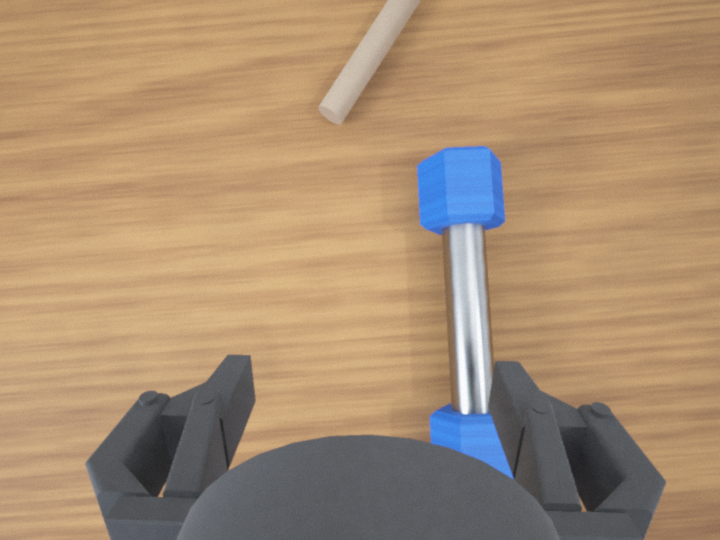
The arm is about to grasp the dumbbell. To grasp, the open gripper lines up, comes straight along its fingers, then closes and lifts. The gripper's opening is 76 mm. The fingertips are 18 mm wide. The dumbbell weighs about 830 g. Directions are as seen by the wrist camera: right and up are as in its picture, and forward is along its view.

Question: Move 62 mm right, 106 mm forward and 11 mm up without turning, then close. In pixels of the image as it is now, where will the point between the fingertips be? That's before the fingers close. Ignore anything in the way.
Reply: (476, 313)

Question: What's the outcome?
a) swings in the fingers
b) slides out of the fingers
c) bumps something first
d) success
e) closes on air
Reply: d
